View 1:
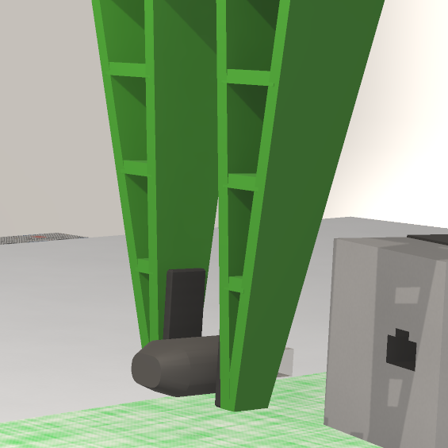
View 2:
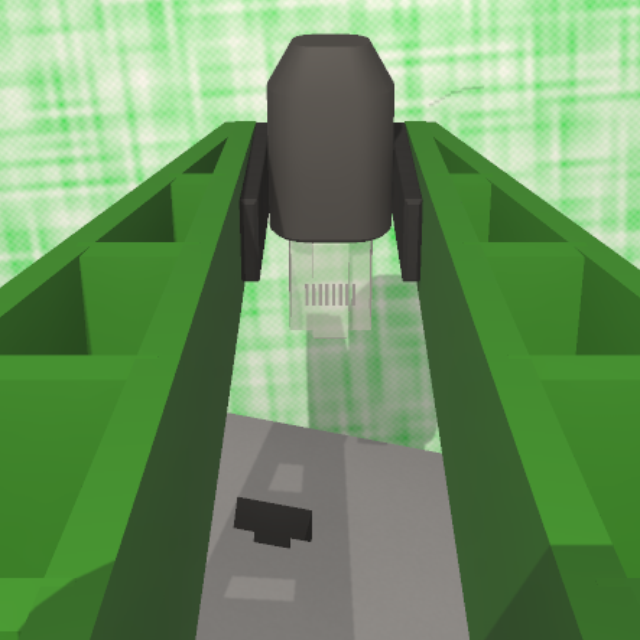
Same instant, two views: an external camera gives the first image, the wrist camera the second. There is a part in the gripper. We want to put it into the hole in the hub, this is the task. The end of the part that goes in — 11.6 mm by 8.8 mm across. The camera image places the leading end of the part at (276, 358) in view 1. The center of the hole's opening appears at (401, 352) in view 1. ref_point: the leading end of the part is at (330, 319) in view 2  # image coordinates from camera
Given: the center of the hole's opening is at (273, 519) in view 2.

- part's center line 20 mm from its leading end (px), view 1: (216, 363)
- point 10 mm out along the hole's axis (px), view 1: (368, 354)
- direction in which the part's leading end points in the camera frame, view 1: [0.79, -0.01, 0.62]
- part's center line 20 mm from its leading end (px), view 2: (330, 192)
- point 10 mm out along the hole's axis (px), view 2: (286, 466)
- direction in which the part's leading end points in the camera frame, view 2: [0.00, 0.95, 0.32]
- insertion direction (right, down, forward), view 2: [-0.22, 0.93, 0.29]
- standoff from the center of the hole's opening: 36.1 mm
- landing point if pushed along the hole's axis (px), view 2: (280, 520)
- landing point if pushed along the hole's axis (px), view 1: (398, 352)

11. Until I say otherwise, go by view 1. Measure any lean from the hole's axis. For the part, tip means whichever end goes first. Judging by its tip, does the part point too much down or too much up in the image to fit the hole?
up

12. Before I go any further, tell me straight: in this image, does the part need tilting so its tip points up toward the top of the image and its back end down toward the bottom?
No

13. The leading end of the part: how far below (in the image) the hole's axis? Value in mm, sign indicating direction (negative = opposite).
-0.2

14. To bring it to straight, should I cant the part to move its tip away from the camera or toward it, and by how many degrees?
Tip toward the camera, 13°

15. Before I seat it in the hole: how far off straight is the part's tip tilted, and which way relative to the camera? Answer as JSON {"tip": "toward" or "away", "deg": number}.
{"tip": "away", "deg": 13}

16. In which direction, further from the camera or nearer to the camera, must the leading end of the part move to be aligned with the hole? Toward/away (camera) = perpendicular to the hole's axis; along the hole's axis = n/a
nearer
